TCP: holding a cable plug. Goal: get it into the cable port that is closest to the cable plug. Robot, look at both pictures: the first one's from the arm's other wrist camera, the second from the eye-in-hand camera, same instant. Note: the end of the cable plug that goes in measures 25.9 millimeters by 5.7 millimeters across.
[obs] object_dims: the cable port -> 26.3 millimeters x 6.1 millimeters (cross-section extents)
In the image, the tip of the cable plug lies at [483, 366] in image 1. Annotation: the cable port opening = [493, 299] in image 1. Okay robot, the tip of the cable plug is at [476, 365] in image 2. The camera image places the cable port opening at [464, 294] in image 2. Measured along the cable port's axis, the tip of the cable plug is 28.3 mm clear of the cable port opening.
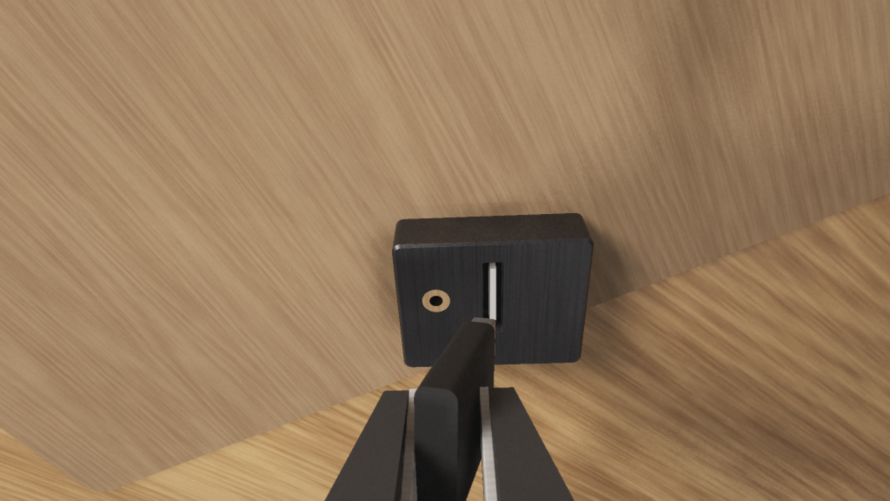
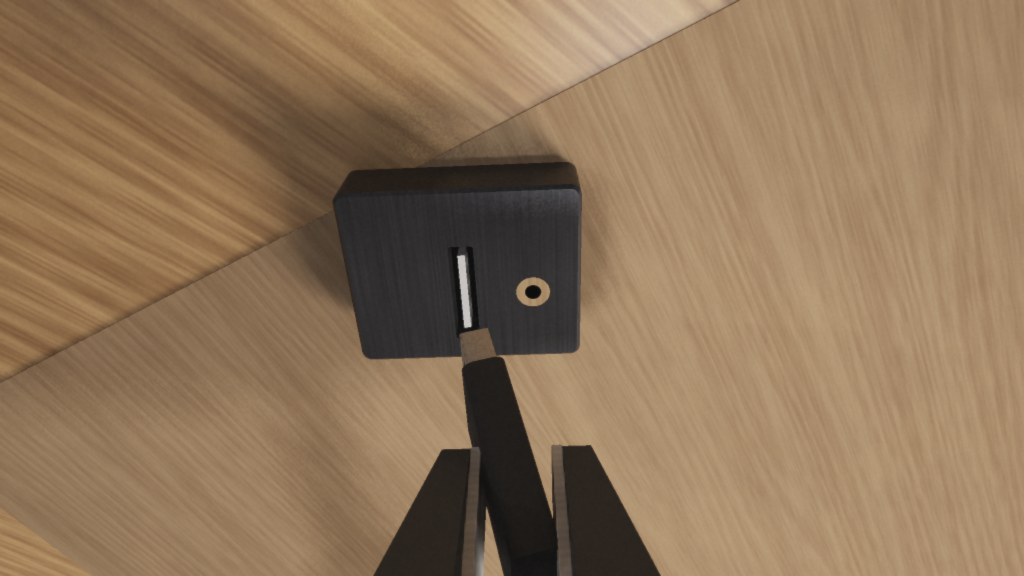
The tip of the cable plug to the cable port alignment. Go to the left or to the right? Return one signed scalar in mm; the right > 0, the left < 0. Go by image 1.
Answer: 4.3
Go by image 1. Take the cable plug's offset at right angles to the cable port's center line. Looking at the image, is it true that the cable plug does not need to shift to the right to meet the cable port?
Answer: No
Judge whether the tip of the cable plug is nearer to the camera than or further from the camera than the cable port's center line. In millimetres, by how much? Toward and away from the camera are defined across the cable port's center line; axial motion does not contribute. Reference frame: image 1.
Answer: 0.7 mm nearer
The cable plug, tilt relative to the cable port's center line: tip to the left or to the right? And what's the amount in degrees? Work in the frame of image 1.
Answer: 13 deg right
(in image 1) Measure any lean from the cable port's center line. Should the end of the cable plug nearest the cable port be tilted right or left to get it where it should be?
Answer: left
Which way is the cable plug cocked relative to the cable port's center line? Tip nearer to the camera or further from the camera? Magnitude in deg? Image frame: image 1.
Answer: 22 deg further
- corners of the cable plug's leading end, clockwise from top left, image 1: [473, 316], [495, 318], [493, 414], [471, 411]
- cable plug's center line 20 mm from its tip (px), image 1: [465, 402]
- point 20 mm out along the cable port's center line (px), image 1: [498, 344]
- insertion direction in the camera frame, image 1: [0.00, -0.54, 0.84]
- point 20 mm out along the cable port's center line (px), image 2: [458, 341]
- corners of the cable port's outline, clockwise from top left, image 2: [446, 247], [472, 246], [480, 337], [456, 338]
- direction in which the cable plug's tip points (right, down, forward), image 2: [-0.26, -0.75, 0.61]
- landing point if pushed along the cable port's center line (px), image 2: [482, 295]
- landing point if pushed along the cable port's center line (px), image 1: [478, 298]
